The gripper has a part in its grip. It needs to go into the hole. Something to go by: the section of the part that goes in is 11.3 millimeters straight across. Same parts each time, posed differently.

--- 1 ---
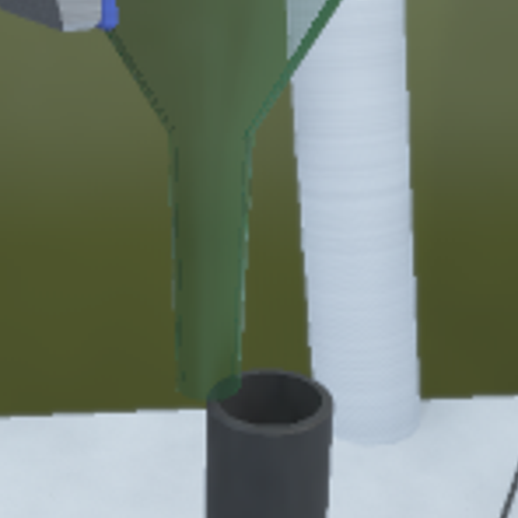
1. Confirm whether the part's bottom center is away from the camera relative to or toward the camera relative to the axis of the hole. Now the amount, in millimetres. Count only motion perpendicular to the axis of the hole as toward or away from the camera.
away, 3 mm
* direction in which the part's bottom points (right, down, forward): [-0.04, 0.92, 0.39]

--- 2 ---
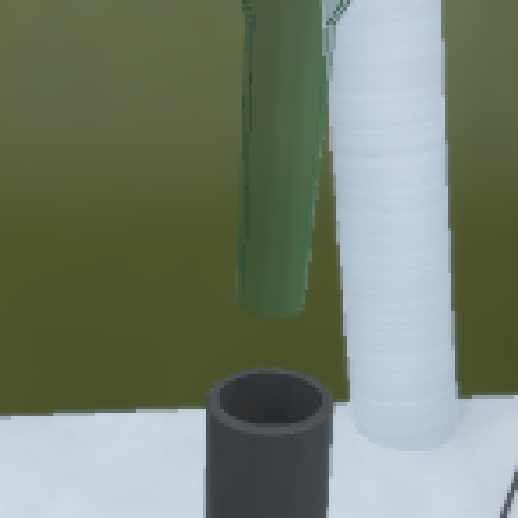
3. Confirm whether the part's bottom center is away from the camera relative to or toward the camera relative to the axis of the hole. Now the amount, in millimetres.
toward, 4 mm
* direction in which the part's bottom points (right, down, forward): [-0.08, 0.93, 0.35]

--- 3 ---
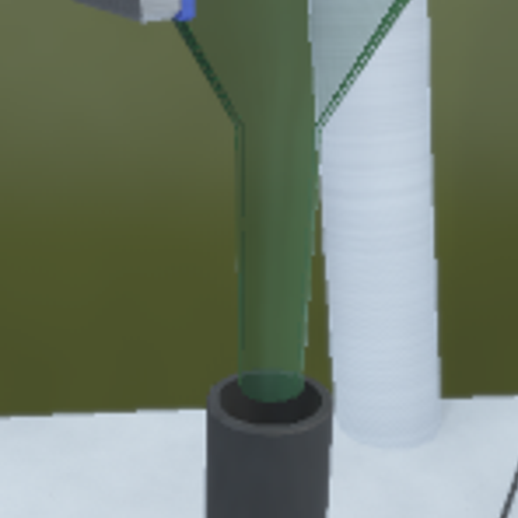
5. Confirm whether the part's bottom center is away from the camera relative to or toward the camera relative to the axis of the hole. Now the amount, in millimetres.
0 mm
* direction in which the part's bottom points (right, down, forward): [-0.04, 0.92, 0.38]
